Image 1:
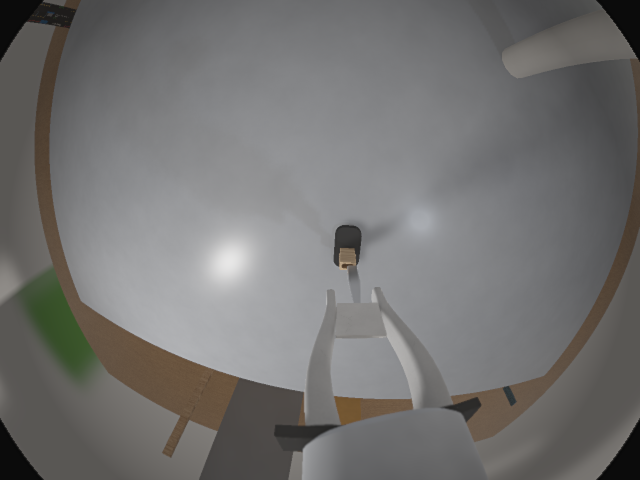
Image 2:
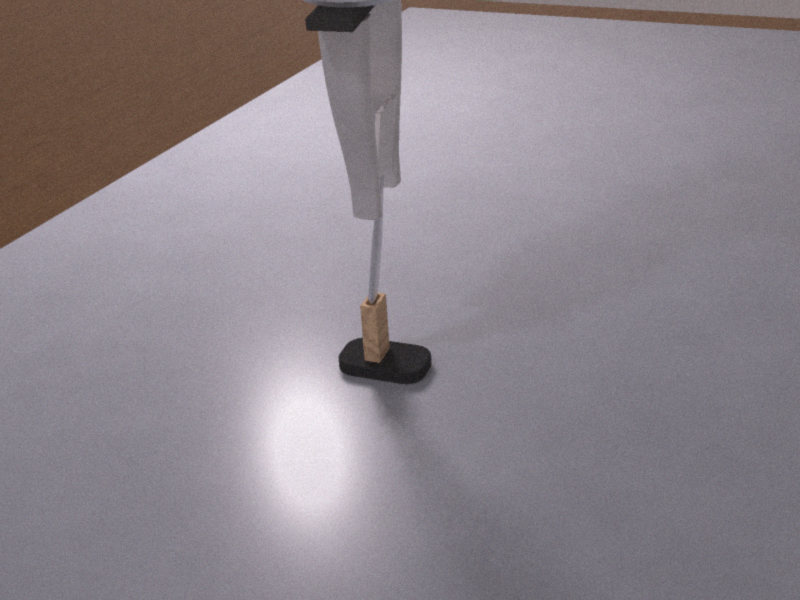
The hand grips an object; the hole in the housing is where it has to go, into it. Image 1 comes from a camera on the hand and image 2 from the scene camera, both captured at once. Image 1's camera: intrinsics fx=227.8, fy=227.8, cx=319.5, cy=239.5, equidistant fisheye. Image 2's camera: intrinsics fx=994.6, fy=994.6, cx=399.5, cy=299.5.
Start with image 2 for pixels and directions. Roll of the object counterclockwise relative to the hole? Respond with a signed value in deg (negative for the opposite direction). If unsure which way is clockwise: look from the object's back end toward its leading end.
4

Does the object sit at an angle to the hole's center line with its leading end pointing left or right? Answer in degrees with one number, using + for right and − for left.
-7

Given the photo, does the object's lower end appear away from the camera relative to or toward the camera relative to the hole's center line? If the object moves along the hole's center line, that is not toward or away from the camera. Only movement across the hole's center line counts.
Toward

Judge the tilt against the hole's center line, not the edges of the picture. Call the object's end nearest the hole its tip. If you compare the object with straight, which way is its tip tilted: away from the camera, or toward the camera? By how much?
Away from the camera, 3 degrees

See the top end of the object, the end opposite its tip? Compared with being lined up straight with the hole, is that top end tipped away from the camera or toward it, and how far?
Toward the camera, 3 degrees.
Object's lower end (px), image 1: [351, 266]
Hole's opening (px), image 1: [347, 266]
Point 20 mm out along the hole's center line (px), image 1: [348, 275]
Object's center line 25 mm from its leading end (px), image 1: [353, 275]
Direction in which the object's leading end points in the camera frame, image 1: [0.08, -0.24, 0.97]
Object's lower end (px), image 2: [372, 300]
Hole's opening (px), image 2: [373, 299]
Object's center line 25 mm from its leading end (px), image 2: [375, 263]
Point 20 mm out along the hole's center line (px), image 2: [370, 269]
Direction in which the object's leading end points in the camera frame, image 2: [-0.07, 0.84, 0.54]
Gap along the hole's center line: 2.1 mm
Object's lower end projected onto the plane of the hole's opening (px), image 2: [373, 303]
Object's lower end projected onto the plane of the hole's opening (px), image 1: [351, 265]

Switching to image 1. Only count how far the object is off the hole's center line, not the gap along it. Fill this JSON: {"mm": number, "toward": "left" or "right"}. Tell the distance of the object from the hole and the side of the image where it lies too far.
{"mm": 4.5, "toward": "right"}

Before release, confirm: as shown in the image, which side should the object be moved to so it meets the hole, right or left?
Left
